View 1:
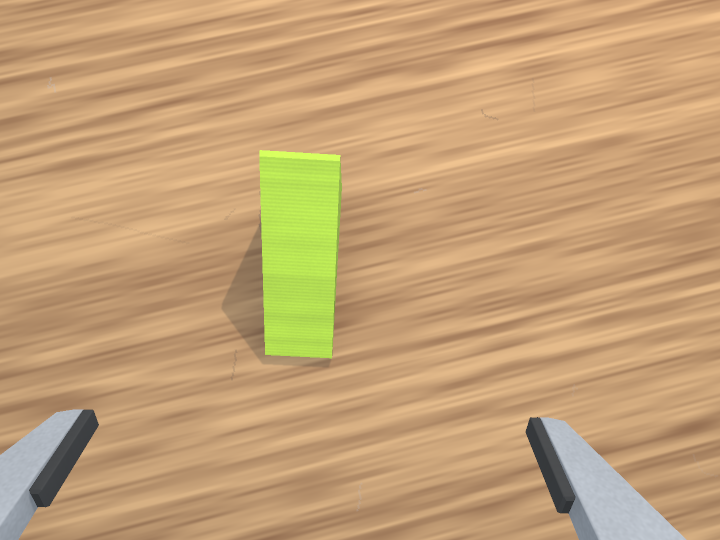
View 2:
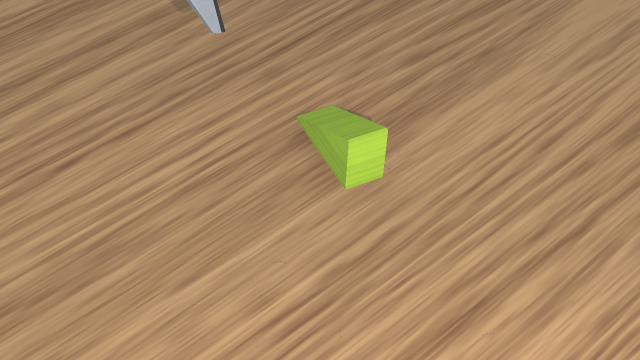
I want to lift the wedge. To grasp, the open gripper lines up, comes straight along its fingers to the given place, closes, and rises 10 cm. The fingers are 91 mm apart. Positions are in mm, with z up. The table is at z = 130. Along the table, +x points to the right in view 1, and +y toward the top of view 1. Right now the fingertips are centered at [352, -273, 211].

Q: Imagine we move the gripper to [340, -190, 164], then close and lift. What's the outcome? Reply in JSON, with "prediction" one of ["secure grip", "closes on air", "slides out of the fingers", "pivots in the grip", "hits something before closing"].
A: {"prediction": "closes on air"}

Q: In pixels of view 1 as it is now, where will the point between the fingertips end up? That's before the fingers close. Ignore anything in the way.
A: [291, 129]

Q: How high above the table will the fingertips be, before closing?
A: 34 mm

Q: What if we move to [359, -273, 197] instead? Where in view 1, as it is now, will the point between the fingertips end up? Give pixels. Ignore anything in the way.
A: [349, 405]

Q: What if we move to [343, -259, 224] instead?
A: [262, 361]

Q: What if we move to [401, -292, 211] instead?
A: [545, 514]
